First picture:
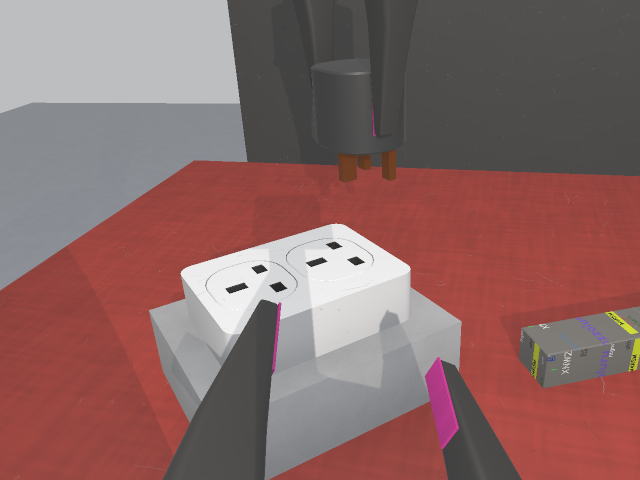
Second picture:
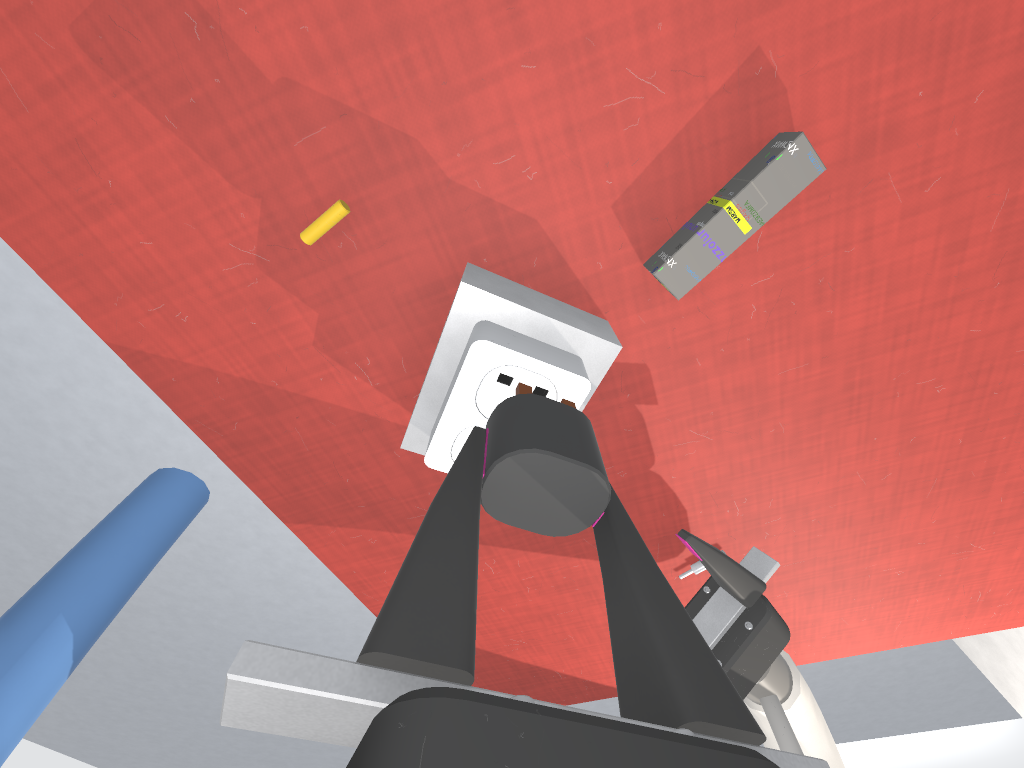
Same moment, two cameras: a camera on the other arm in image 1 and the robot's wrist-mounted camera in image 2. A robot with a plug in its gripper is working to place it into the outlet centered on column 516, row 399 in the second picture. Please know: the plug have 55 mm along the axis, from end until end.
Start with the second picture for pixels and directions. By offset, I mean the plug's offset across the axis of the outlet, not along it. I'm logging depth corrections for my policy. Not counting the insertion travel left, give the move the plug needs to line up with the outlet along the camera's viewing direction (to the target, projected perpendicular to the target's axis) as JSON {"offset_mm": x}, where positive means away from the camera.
{"offset_mm": 18.3}
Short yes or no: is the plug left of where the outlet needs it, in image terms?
No
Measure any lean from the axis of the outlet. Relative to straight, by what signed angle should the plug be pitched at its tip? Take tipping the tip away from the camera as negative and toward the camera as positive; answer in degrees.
+2°
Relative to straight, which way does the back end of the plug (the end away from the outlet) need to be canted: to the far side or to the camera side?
Far side
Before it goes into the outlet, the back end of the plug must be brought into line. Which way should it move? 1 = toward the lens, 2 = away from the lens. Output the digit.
2
